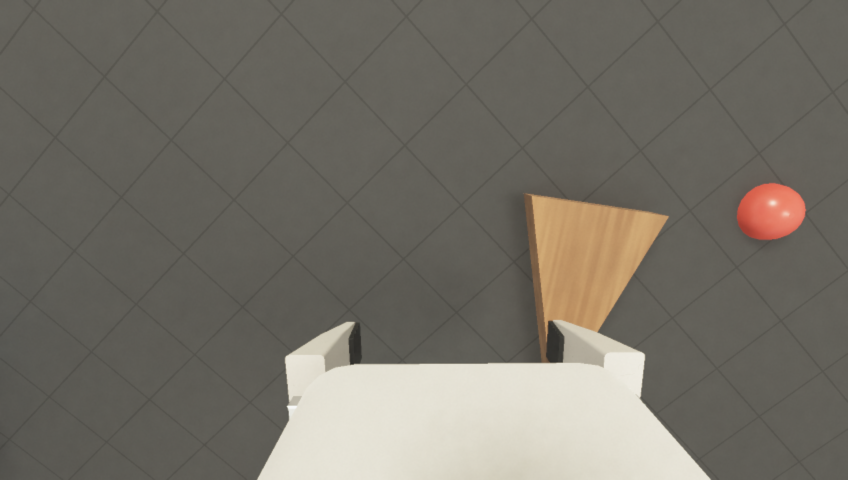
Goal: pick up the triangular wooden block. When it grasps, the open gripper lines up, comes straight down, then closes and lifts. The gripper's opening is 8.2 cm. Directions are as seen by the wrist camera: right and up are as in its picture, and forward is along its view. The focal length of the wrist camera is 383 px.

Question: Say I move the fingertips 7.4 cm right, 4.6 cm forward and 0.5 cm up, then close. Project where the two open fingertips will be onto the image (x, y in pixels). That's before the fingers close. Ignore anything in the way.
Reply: (505, 309) and (652, 308)

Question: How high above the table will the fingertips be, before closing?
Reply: 0.8 cm

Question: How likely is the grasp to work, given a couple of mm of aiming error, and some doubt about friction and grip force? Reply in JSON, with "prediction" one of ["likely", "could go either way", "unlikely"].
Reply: {"prediction": "likely"}

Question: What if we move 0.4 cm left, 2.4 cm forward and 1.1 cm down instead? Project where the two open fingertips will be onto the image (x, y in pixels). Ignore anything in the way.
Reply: (361, 349) and (523, 348)
